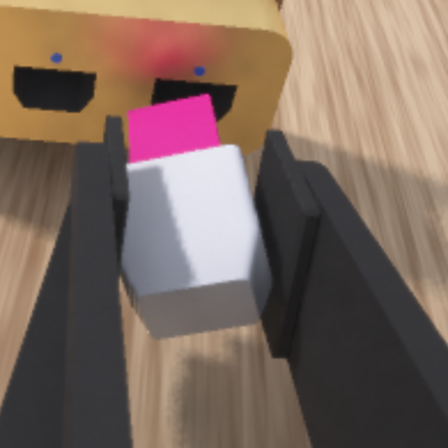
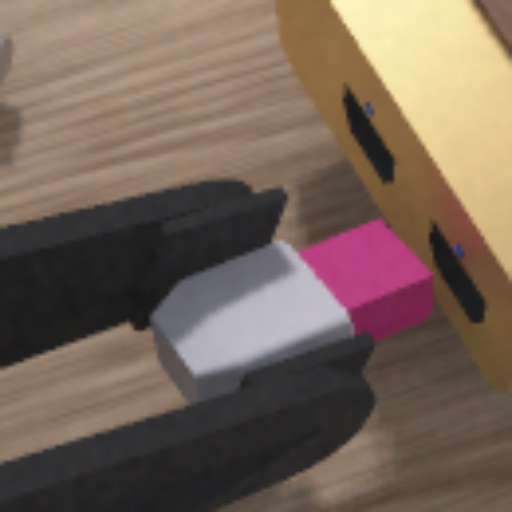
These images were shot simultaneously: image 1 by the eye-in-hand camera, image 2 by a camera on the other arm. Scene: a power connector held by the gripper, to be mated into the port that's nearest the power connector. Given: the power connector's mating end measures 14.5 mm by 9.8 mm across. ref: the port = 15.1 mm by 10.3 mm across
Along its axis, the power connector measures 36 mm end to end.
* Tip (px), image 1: (174, 122)
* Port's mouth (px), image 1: (191, 102)
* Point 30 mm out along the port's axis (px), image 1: (213, 249)
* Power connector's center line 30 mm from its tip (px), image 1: (193, 268)
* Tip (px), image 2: (409, 272)
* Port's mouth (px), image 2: (456, 277)
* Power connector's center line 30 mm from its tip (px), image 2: (217, 351)
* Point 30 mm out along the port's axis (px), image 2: (266, 368)
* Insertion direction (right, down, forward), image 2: [0.89, -0.42, 0.18]
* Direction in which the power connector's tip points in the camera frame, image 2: [0.89, -0.37, 0.26]
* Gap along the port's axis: 5.5 mm
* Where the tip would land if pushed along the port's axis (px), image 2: (443, 256)
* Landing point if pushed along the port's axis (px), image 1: (171, 100)
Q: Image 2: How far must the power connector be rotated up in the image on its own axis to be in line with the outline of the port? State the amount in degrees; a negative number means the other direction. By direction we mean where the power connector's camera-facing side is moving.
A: -21
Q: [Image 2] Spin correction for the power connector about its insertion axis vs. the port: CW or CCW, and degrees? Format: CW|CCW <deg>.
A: CW 21
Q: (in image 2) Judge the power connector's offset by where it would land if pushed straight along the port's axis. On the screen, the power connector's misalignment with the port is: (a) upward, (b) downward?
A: (a) upward
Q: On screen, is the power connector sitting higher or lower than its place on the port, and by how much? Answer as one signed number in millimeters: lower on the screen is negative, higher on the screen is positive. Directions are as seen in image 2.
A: +3.5 mm
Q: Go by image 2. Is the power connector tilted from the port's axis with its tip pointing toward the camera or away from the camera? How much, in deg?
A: Away, 5 degrees
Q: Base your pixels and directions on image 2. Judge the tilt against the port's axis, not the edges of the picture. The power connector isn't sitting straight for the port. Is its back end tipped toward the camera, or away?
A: Toward
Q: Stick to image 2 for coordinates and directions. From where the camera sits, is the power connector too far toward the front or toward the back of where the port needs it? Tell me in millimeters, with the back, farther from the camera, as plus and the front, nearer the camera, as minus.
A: +1.4 mm
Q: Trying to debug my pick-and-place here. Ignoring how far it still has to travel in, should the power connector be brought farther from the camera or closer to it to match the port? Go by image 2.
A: Closer
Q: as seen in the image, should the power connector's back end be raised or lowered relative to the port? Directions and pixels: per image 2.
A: it should be lowered.
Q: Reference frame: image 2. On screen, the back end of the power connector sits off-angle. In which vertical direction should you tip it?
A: Down
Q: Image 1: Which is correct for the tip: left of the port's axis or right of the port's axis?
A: Left
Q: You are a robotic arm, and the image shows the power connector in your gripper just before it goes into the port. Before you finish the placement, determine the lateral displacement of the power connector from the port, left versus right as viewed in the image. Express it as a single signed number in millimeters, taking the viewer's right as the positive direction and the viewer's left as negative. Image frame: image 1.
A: -3.6 mm
